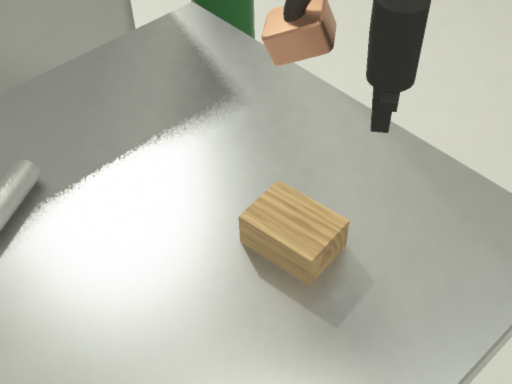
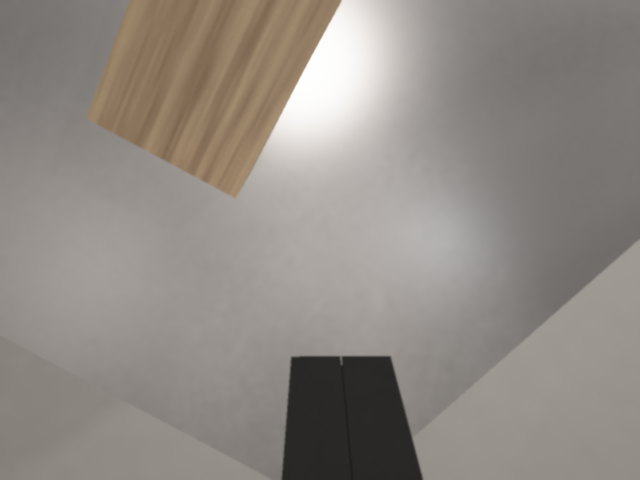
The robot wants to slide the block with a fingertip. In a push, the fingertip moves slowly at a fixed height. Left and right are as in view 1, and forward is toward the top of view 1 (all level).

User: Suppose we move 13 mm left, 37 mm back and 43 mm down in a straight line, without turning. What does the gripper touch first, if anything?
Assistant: Nothing
